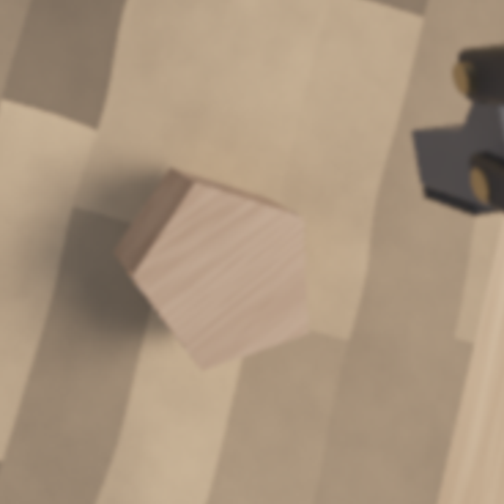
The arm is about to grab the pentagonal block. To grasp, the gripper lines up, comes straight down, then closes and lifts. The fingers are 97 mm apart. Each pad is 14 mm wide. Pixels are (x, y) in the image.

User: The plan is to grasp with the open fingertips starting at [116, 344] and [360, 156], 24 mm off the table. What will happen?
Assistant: It's held firmly, and lifts cleanly.
